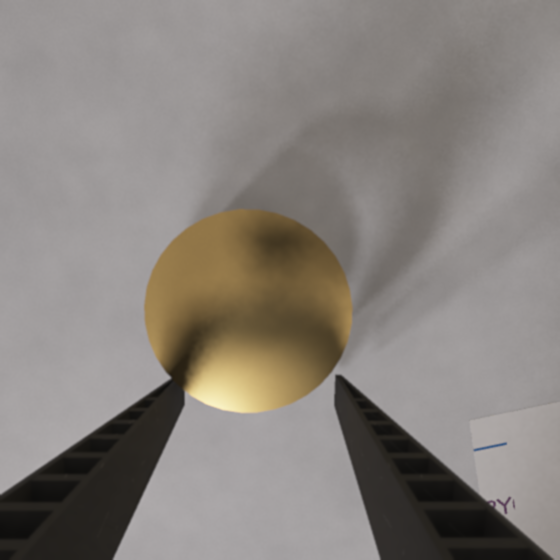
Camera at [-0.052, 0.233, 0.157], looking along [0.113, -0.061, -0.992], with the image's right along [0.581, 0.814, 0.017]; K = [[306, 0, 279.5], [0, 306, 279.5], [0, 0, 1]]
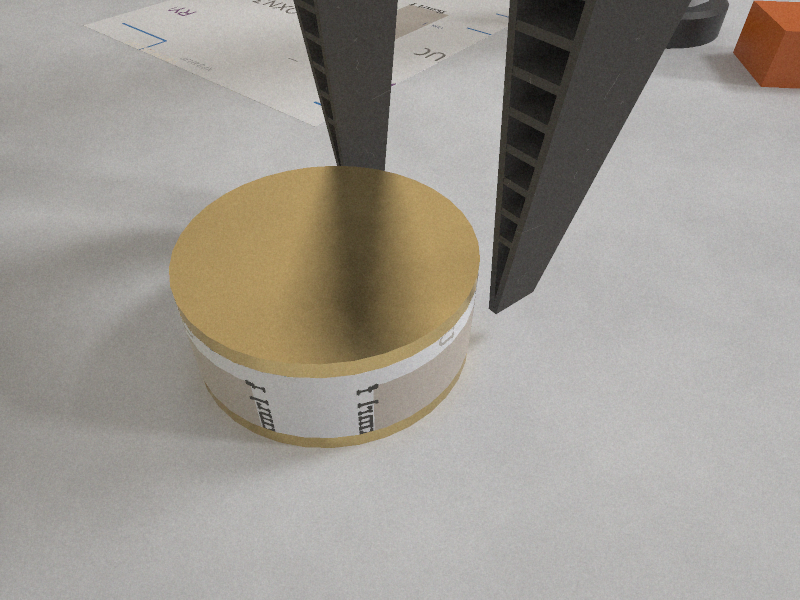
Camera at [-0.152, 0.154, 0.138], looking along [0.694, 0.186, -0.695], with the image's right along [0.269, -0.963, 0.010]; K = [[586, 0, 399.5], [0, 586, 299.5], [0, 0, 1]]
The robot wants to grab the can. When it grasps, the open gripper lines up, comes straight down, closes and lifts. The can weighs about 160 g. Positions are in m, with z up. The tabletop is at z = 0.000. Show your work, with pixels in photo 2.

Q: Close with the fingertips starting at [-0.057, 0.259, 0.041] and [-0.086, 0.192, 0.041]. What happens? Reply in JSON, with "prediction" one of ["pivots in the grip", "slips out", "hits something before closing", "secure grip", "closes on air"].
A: Open fingertips: [106, 248] and [303, 391]
Their height above the table: 0.041 m
Way in: clear.
Between the pads: nothing. They close 0.006 m short of it.
Answer: {"prediction": "closes on air"}
